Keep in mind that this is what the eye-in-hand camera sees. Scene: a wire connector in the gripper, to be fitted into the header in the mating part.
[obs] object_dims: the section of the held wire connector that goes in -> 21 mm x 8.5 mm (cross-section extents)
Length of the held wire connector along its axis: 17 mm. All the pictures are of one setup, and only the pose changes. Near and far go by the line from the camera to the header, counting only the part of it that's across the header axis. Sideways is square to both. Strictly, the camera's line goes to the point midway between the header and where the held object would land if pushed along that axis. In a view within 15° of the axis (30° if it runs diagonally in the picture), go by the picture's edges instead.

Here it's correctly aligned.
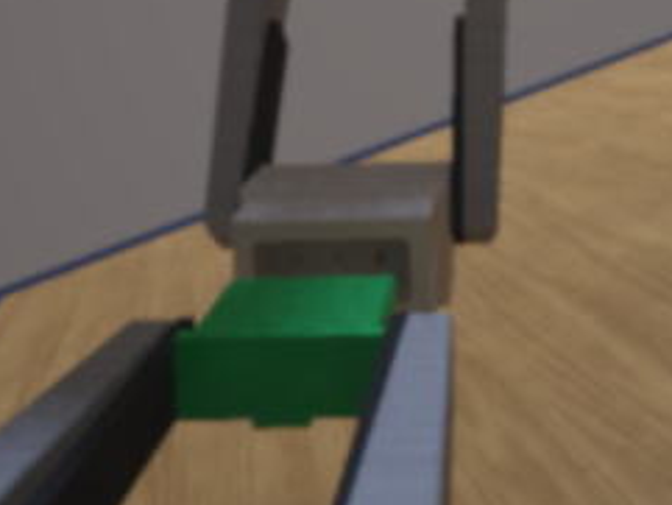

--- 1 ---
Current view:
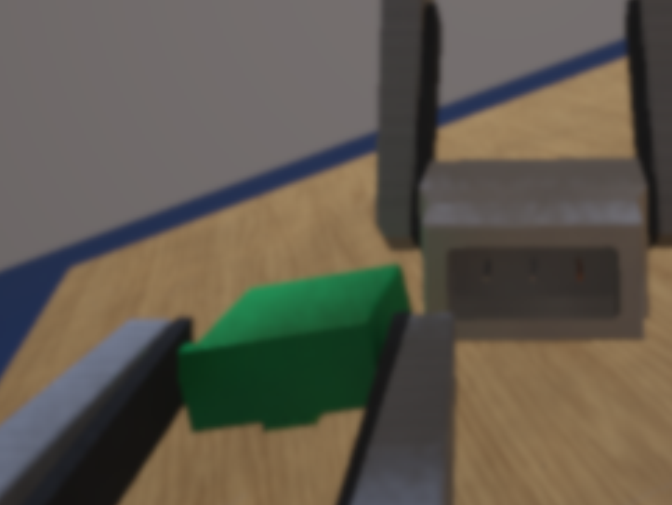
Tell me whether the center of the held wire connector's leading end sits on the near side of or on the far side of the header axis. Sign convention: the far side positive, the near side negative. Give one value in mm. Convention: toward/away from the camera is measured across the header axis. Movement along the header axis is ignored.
9.7
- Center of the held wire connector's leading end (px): (330, 307)

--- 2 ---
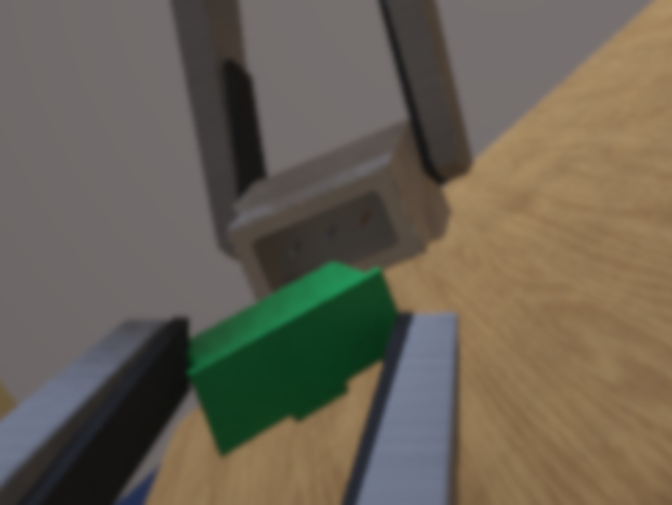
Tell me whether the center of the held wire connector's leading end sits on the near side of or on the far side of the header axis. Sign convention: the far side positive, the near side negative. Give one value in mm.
0.3
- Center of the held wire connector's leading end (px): (272, 332)

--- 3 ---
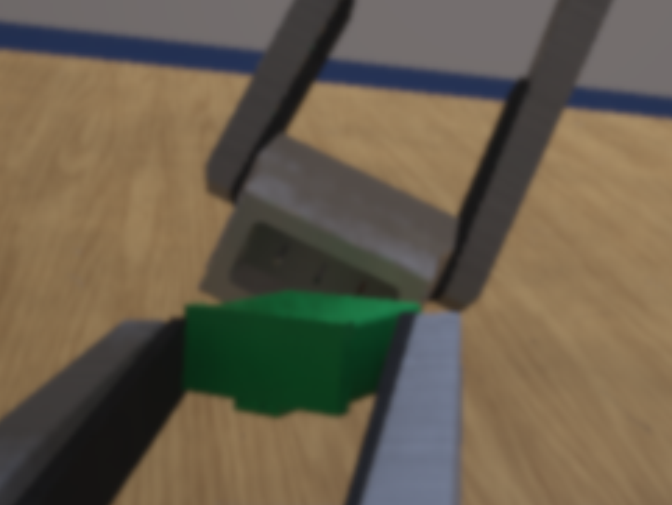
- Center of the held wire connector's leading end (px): (350, 332)

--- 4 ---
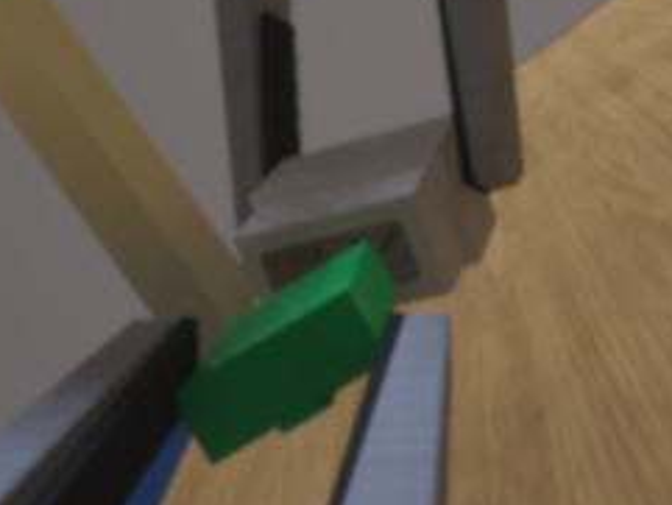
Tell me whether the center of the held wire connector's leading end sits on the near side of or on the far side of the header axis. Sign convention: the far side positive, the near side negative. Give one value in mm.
0.1
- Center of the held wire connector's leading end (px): (313, 309)

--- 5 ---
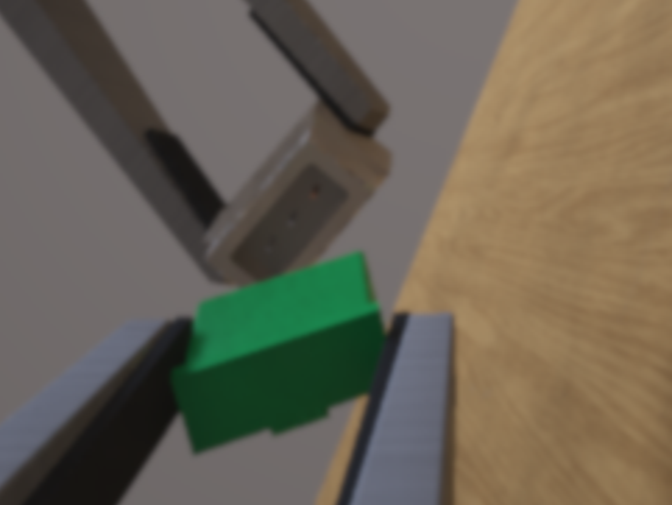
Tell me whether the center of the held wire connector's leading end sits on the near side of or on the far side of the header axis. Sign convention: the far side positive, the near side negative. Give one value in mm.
-8.1
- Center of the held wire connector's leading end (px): (289, 305)
